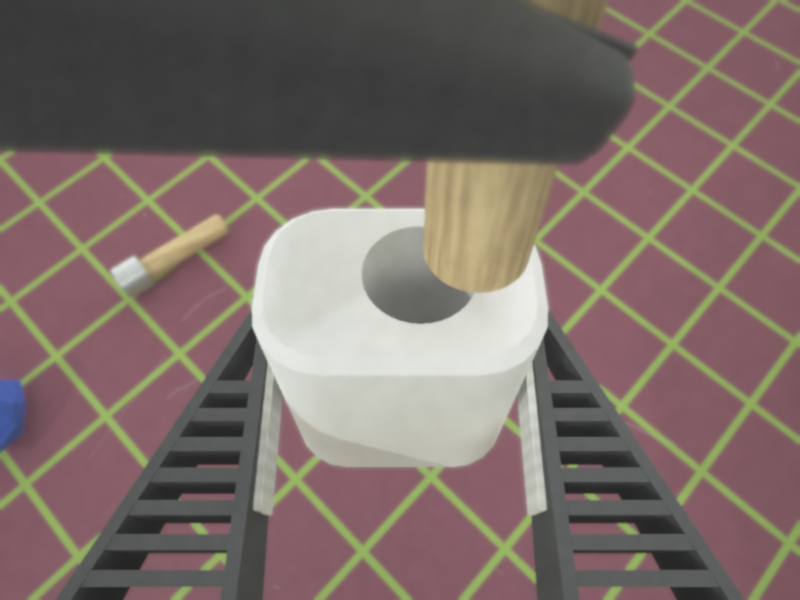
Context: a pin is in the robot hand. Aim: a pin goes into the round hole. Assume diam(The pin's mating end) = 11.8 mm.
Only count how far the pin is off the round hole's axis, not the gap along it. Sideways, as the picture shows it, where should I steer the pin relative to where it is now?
Further left
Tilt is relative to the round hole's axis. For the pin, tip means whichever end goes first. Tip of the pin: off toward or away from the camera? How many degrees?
Toward, 2°
